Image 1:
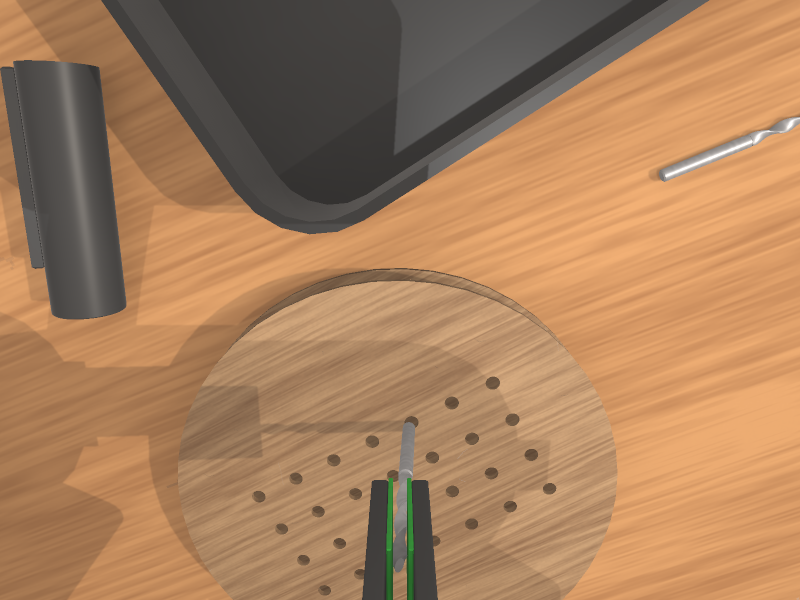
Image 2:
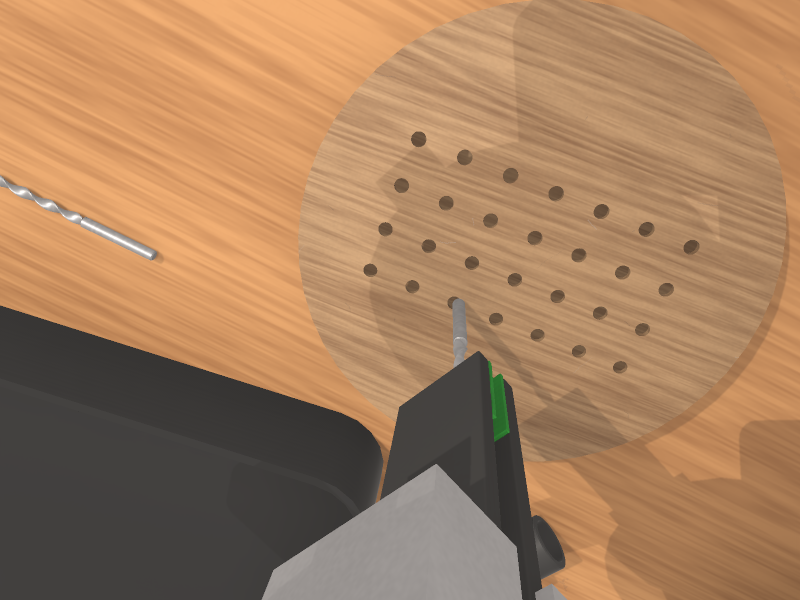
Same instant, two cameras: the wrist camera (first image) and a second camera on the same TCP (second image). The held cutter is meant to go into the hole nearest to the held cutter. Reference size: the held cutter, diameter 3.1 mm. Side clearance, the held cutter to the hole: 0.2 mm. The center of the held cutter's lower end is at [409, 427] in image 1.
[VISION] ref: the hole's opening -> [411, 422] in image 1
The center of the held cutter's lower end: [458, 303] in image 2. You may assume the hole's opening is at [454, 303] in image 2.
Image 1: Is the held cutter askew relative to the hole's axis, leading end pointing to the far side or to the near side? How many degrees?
0 degrees

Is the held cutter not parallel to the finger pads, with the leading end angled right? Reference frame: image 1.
yes

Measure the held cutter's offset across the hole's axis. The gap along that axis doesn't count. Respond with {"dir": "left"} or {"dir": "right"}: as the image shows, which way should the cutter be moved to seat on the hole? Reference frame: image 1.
{"dir": "right"}

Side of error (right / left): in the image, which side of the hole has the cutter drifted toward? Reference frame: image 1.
Left

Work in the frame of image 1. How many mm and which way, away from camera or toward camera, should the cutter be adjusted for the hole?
0.9 mm toward the camera.

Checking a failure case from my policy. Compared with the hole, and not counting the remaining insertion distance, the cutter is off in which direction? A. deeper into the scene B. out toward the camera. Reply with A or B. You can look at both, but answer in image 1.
A
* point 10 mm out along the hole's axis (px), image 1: [412, 442]
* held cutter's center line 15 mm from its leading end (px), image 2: [459, 329]
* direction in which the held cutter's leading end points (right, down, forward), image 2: [0.08, -0.39, 0.92]
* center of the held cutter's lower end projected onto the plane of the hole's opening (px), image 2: [458, 302]
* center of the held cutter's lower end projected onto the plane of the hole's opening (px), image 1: [408, 425]

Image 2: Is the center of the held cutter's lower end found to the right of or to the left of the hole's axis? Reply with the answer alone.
right

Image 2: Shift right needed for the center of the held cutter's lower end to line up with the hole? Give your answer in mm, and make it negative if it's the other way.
-1.1

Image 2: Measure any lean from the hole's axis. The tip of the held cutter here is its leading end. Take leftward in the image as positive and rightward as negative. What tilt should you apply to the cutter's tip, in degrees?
-2°

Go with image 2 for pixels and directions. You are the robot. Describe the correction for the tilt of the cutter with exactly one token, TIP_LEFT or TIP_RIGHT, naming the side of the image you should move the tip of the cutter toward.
TIP_RIGHT
